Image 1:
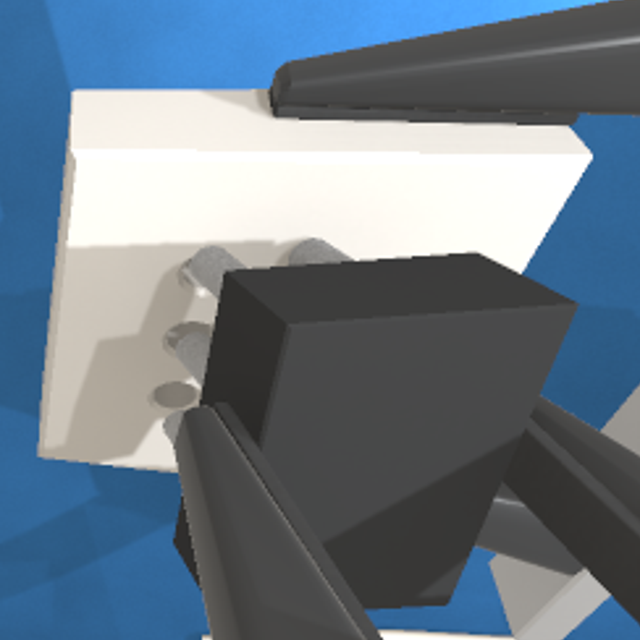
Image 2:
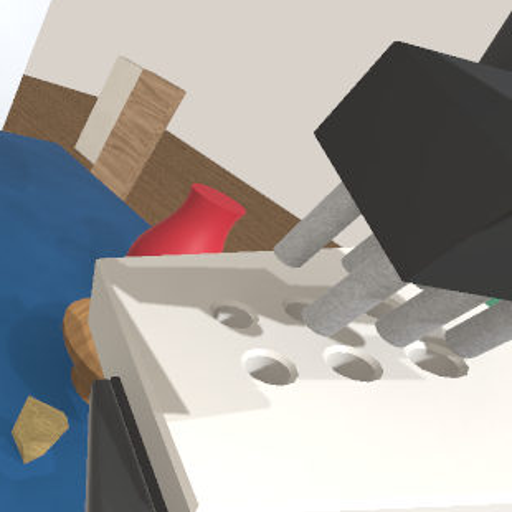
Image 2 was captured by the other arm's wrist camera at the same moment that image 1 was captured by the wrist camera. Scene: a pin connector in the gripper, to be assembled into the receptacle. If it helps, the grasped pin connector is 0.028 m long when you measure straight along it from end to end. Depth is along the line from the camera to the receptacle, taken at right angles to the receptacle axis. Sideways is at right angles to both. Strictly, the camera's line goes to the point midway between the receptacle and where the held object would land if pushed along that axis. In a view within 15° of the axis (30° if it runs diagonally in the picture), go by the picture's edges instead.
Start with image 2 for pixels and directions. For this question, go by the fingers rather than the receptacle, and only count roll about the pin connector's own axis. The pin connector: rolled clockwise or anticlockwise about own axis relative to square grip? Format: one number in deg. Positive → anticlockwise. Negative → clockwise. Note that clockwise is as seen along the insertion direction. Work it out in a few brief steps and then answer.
Across its leading end, its midline runs from x=351, y=259 to x=396, y=343
Square in the fingers, that would run from x=351, y=259 to x=396, y=343
So it's rolled about 0°
Answer: 0
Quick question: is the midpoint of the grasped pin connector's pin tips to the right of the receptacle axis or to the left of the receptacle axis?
Right
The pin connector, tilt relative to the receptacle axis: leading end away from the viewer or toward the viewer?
Away
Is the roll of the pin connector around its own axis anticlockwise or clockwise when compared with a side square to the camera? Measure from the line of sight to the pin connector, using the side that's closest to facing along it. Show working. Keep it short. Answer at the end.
Across its leading end, its midline runs from x=351, y=259 to x=396, y=343
Square to the camera, that would run from x=331, y=261 to x=416, y=339
So it's rolled about 33° clockwise
Answer: Clockwise
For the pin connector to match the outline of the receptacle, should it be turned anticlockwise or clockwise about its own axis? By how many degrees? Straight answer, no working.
1 deg anticlockwise
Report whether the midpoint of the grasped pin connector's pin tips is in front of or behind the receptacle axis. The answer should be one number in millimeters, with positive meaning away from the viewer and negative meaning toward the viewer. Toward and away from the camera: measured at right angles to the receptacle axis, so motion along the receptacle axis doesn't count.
4.5
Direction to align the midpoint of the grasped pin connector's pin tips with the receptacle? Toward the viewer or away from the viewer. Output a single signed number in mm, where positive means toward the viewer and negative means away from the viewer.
4.5
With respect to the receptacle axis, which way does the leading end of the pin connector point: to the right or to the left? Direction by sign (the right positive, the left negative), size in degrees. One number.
-21
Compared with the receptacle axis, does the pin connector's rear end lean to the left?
No
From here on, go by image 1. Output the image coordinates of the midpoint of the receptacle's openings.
x=237, y=344
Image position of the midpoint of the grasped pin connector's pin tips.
x=240, y=344
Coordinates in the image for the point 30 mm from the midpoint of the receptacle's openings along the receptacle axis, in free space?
x=271, y=526
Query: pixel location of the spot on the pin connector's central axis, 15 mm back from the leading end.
x=304, y=408
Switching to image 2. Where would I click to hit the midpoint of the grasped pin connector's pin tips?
x=372, y=299
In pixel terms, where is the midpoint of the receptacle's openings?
x=328, y=334
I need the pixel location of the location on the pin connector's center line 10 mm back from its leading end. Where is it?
x=436, y=255
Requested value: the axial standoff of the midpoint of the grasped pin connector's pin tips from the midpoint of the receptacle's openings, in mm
5.6
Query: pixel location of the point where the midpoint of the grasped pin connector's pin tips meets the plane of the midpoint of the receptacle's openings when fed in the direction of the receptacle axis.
x=355, y=327
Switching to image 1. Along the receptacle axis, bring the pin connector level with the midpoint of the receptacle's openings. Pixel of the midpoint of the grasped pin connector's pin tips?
x=235, y=316
